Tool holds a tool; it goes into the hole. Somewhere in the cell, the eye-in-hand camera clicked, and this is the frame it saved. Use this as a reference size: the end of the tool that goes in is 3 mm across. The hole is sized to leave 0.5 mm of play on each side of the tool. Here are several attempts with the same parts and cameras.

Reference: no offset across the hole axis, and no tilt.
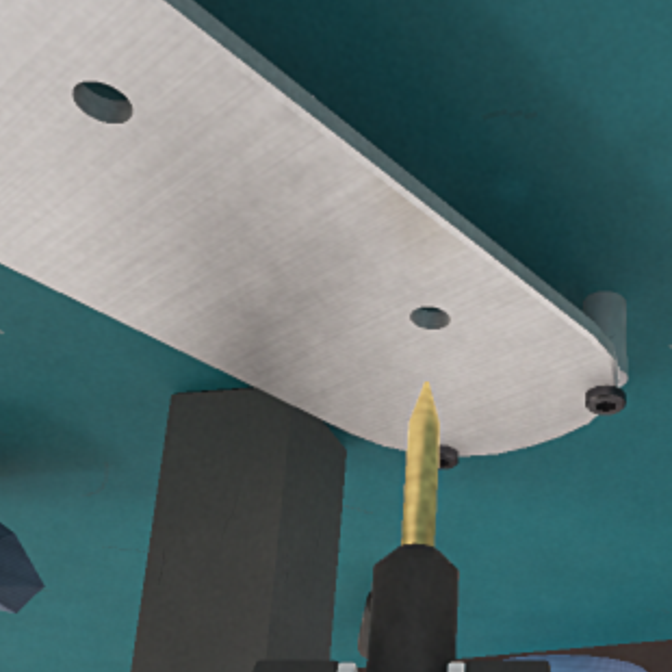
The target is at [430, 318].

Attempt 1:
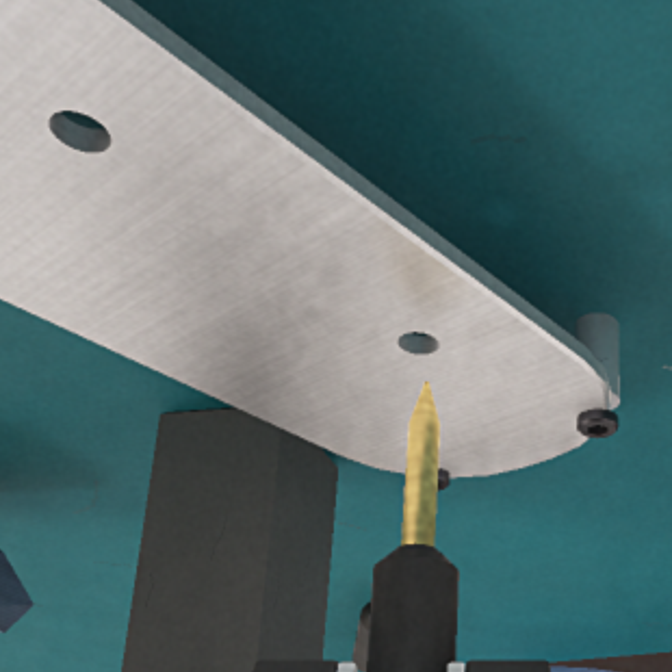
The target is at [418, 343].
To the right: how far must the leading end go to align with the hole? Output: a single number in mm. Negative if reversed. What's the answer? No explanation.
-1.0
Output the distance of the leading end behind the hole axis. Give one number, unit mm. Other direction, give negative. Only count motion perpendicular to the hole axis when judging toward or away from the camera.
0.4
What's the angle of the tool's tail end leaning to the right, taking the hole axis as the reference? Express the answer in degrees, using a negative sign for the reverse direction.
0.0
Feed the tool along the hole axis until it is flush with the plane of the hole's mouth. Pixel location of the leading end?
[428, 346]

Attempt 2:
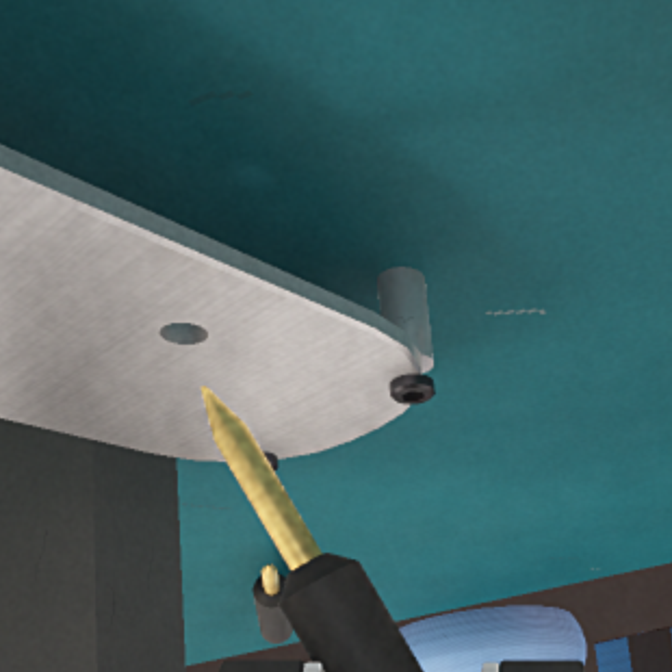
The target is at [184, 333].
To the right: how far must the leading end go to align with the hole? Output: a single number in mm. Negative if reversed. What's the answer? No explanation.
-1.3
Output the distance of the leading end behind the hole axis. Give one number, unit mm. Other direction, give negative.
-2.7
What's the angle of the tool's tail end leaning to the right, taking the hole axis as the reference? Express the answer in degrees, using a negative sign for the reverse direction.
26.4
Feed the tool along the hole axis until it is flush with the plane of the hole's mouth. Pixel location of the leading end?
[199, 319]

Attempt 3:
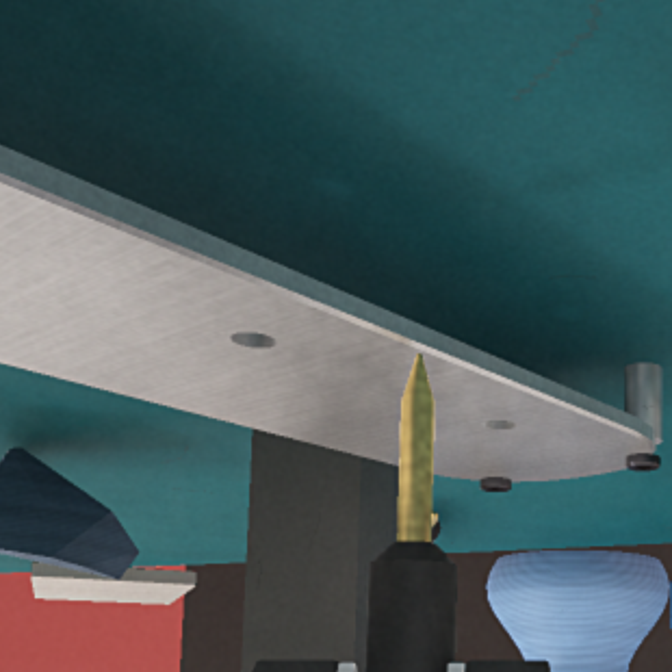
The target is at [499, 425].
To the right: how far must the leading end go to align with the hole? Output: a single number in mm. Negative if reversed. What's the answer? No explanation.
8.2
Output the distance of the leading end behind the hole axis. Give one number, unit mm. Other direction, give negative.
-25.2
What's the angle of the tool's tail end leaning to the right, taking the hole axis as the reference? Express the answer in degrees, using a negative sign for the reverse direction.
0.0
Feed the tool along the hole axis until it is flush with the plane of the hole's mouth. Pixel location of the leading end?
[419, 345]

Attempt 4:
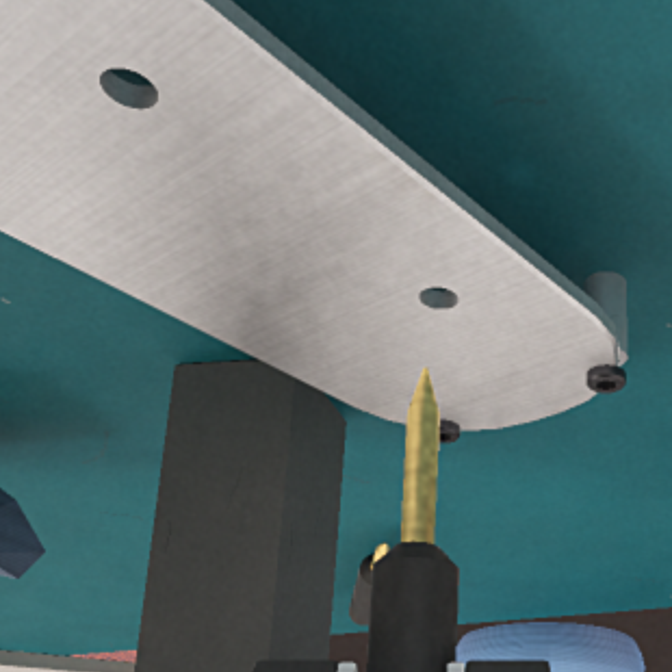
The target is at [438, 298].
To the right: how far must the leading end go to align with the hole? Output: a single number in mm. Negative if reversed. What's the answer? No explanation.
0.9
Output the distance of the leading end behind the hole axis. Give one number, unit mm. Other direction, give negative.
-4.7
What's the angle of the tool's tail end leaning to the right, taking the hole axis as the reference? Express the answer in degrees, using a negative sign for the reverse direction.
0.2
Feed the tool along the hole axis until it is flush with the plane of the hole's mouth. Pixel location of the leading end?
[430, 270]

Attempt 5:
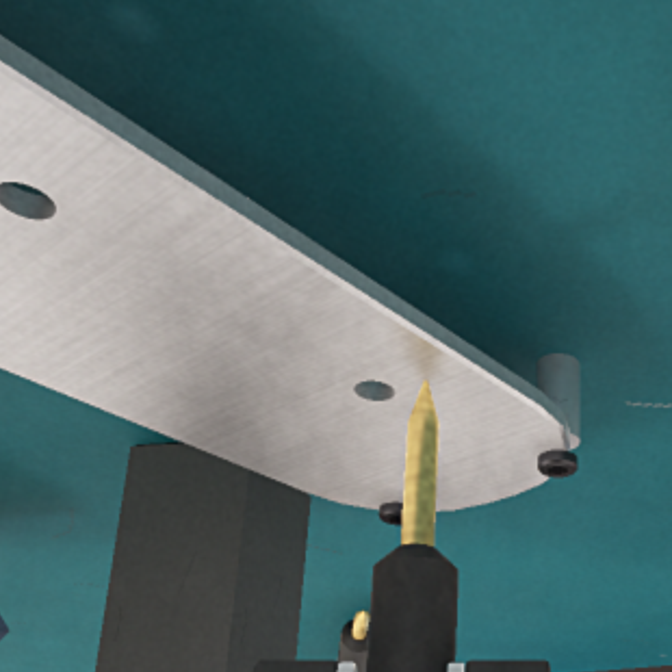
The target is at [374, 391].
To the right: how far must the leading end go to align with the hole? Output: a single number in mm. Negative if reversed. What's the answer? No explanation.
-4.8
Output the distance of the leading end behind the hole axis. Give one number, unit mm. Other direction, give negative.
-3.1
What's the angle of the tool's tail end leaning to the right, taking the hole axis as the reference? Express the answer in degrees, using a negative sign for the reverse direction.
0.2
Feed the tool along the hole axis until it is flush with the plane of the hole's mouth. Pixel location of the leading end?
[425, 380]

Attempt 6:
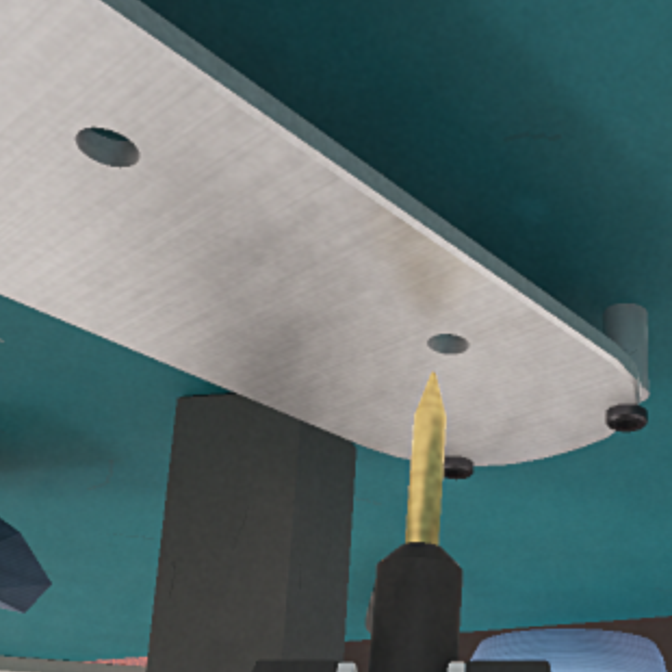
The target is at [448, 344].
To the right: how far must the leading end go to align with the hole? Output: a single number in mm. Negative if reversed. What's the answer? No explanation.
1.3
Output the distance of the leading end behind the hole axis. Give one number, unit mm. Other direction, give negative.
0.3
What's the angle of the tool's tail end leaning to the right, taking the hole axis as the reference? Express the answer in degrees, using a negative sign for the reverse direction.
-1.4
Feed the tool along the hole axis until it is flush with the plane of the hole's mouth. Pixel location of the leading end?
[434, 345]

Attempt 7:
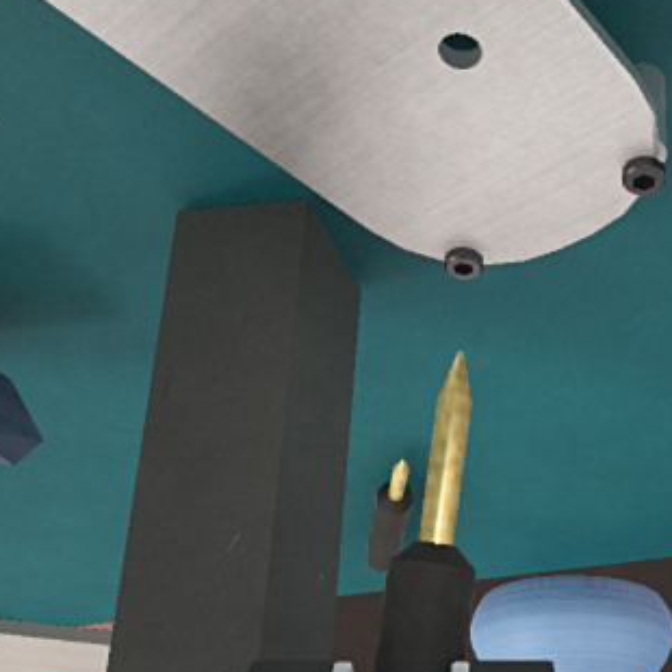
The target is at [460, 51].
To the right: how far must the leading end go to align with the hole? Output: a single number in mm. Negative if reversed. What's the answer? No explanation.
-1.3
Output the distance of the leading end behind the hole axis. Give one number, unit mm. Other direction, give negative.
6.2
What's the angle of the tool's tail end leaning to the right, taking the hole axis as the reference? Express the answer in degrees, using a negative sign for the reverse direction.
-4.8
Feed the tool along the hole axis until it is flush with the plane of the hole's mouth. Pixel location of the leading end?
[471, 105]
